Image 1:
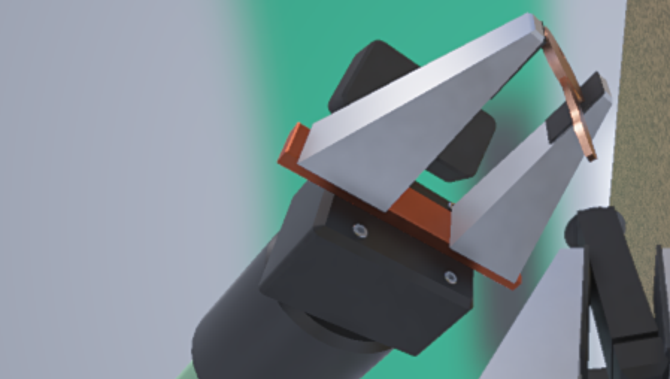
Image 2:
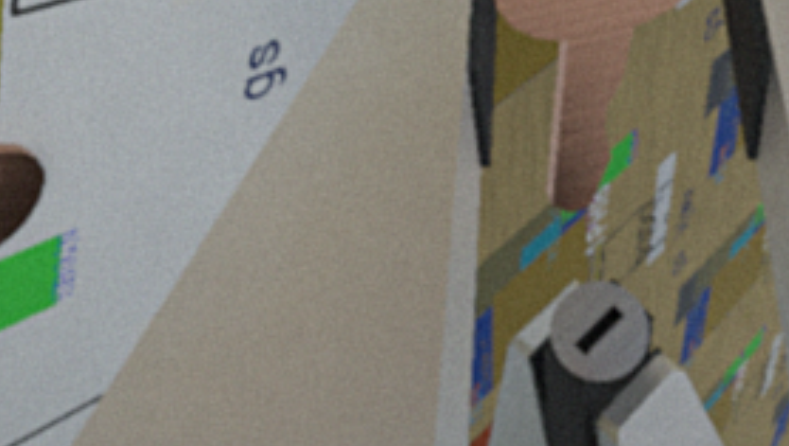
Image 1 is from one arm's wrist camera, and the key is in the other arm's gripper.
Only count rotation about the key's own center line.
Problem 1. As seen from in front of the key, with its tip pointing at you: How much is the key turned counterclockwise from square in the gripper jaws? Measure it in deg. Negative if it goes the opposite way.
-18
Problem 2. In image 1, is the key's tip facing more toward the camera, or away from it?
Toward
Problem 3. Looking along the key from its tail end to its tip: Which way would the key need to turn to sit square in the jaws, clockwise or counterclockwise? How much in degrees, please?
Clockwise, 18°
